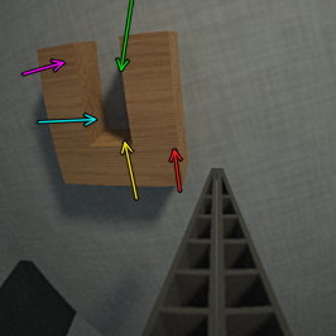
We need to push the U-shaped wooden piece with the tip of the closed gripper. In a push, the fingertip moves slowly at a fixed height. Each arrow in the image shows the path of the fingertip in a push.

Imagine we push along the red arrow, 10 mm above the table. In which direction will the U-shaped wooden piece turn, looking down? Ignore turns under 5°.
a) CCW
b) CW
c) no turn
a
